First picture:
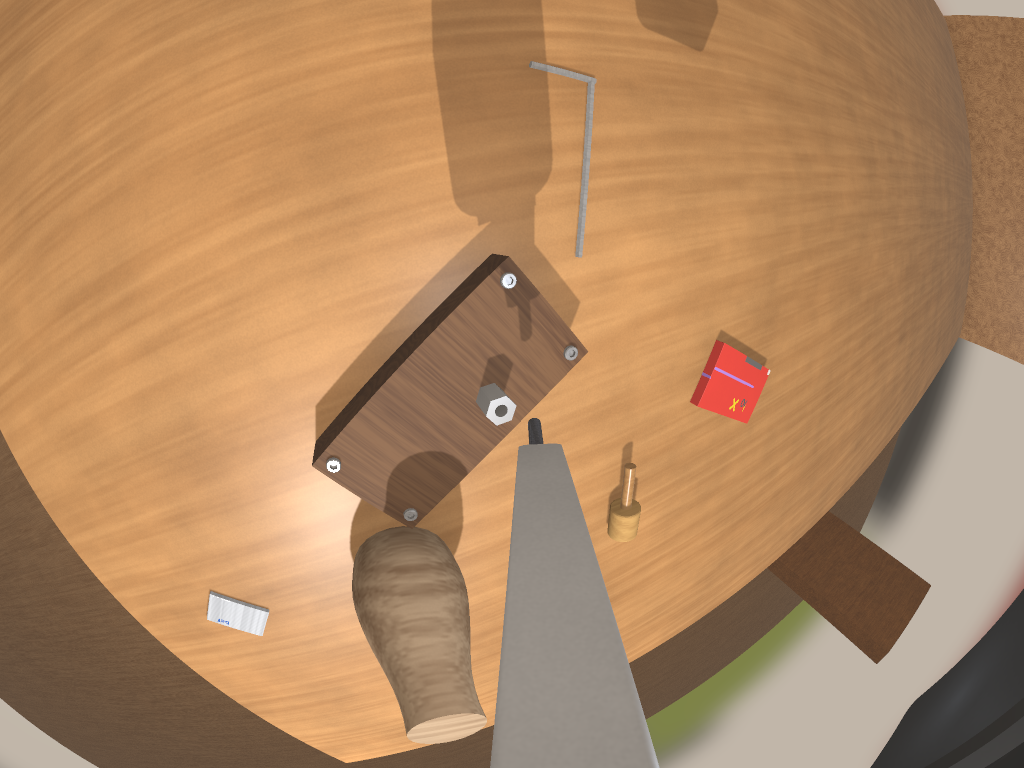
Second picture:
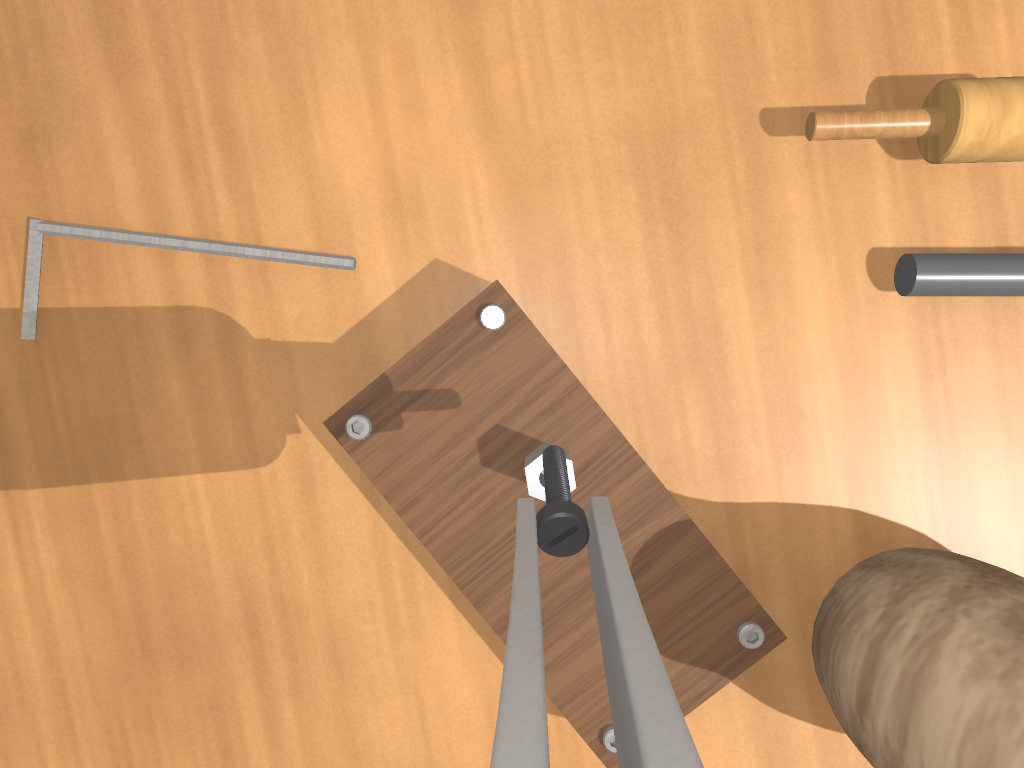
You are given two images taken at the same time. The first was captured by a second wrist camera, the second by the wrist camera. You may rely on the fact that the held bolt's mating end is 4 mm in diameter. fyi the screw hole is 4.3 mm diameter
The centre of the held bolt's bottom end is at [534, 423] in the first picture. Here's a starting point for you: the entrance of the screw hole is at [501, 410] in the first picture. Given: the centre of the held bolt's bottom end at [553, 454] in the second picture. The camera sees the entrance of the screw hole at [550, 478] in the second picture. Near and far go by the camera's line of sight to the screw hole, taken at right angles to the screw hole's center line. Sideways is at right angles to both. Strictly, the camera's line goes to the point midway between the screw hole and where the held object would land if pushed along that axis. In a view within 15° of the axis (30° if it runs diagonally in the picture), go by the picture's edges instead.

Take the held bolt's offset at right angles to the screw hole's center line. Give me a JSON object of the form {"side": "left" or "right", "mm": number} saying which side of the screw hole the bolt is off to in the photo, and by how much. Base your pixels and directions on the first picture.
{"side": "right", "mm": 5}
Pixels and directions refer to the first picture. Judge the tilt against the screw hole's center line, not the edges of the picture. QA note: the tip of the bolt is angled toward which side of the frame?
Right
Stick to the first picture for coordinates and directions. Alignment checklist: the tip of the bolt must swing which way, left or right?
left
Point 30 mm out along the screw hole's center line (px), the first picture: [540, 458]
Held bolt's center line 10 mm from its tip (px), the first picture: [536, 441]
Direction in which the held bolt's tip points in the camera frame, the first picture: [0.00, -0.40, 0.91]
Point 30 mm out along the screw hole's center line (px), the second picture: [556, 517]
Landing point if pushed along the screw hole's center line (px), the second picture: [551, 445]
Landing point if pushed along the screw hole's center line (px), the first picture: [519, 407]
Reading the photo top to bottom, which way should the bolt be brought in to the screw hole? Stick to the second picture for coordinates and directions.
Toward the bottom
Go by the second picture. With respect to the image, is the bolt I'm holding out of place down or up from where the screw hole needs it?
up
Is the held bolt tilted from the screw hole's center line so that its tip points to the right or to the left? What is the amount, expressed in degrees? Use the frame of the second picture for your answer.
1° left
